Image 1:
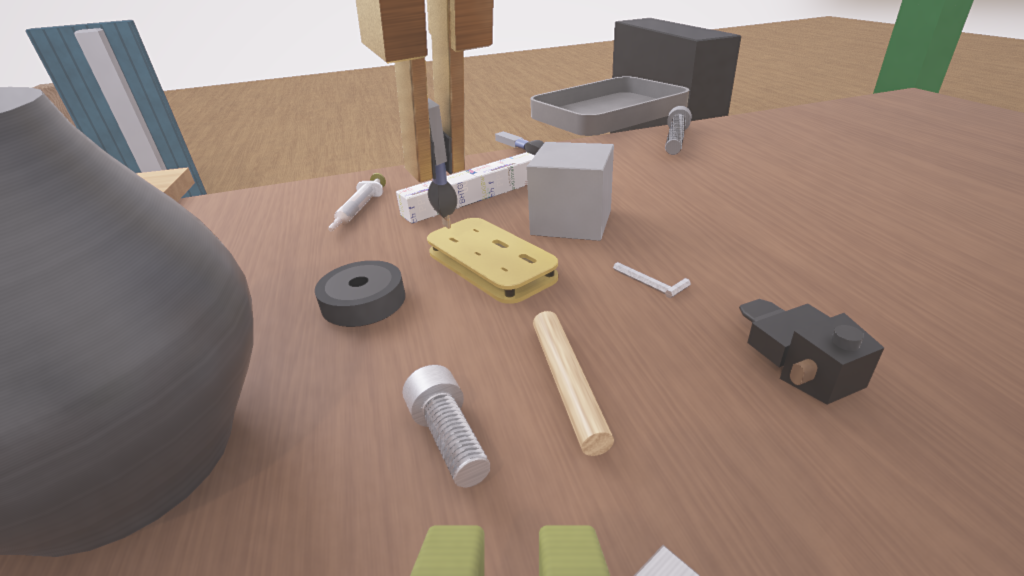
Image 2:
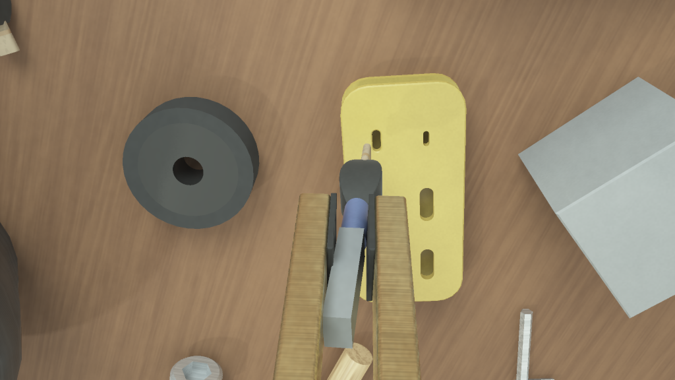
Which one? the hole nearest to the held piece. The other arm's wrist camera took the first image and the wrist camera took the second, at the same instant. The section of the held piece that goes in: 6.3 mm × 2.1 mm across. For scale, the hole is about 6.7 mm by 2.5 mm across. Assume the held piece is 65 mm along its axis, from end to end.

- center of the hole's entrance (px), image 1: x=453, y=239
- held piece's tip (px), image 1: x=446, y=225
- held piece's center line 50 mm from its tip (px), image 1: x=433, y=136
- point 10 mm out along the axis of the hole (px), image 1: x=451, y=222
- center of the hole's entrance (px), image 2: x=376, y=141
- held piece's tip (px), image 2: x=367, y=152
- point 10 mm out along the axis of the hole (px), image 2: x=377, y=153
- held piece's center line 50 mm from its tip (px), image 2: x=346, y=277
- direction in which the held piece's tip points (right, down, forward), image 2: [0.13, -0.58, 0.80]
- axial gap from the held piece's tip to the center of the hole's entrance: 9.0 mm
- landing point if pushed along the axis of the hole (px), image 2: x=367, y=141
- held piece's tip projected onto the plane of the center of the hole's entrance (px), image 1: x=449, y=241

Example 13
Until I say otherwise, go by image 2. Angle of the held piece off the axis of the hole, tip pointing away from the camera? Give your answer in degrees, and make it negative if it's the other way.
-10.5

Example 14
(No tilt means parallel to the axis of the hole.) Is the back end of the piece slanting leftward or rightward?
It slants leftward.

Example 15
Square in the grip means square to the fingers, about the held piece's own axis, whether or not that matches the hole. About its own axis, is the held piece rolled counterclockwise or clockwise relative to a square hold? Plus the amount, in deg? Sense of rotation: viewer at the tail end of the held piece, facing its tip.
counterclockwise, 3.4°

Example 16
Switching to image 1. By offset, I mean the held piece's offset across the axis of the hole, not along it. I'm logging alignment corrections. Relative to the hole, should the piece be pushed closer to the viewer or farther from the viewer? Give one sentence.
It should be pushed farther from the viewer.

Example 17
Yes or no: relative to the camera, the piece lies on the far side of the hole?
No
